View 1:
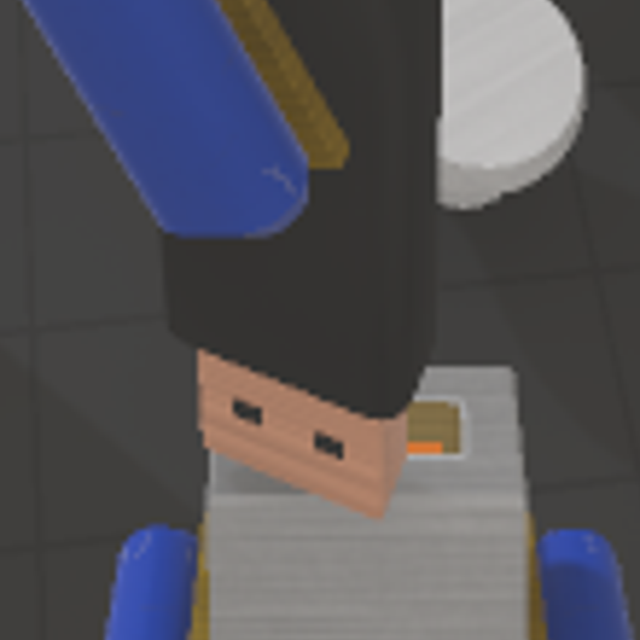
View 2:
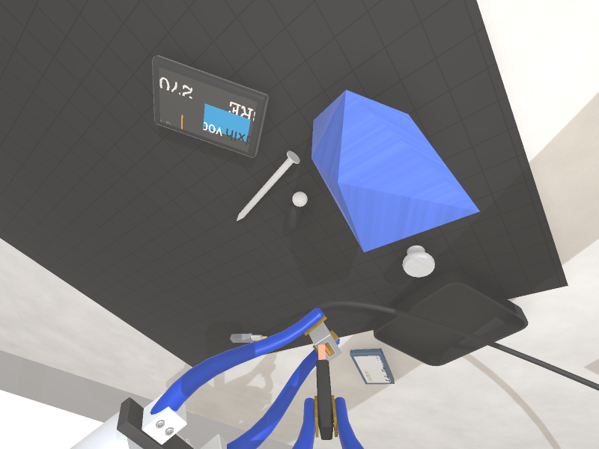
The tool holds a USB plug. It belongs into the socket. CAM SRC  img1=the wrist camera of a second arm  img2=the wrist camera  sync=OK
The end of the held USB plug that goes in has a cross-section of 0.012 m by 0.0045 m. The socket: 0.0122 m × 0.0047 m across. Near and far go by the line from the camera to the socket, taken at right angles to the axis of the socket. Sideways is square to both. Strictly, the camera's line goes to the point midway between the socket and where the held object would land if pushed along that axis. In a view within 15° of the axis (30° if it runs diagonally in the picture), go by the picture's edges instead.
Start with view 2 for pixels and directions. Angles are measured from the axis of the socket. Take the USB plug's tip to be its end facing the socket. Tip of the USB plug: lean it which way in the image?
Left
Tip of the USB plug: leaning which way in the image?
Right
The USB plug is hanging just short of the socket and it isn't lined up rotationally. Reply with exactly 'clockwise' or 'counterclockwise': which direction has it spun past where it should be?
clockwise
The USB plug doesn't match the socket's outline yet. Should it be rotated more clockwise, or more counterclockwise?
It should be rotated more counterclockwise.
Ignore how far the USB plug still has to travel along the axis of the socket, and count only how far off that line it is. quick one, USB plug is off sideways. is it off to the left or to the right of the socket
to the left
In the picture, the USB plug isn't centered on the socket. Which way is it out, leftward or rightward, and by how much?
Leftward, 4.3 mm
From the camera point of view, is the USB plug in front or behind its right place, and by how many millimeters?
In front, 3.5 mm
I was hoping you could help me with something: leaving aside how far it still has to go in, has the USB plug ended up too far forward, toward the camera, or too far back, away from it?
forward
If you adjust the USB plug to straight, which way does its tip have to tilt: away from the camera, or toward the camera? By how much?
Away from the camera, 2 degrees
